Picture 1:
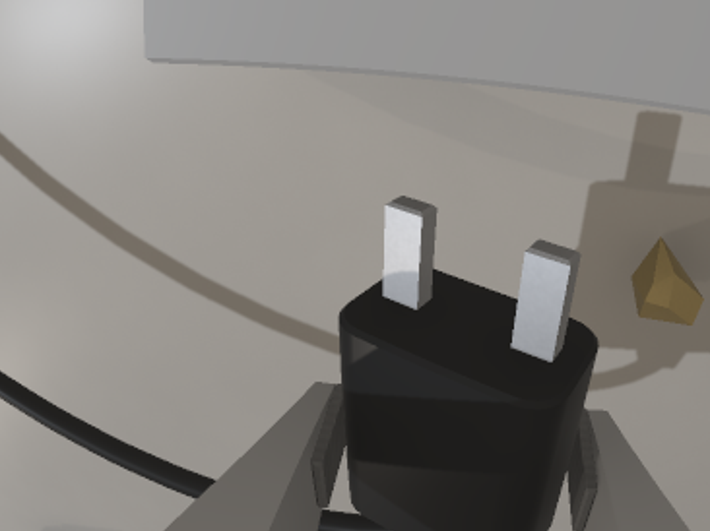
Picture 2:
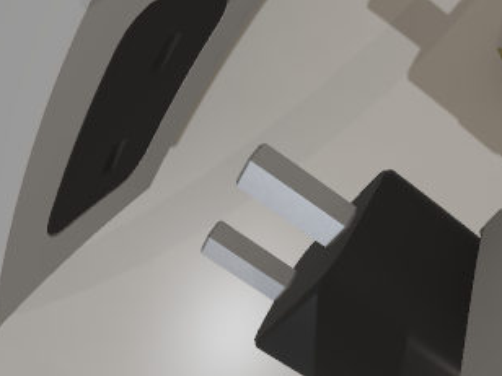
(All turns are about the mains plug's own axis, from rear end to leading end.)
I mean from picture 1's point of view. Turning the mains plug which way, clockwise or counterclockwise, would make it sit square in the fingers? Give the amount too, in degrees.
counterclockwise, 25.7°
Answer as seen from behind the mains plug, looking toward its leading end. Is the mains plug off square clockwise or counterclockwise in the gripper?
counterclockwise
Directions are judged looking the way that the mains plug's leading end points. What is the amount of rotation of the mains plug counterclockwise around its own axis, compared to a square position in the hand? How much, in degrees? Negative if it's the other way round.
25.7
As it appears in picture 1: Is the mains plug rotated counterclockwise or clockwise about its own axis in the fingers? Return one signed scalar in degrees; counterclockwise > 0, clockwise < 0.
-25.7
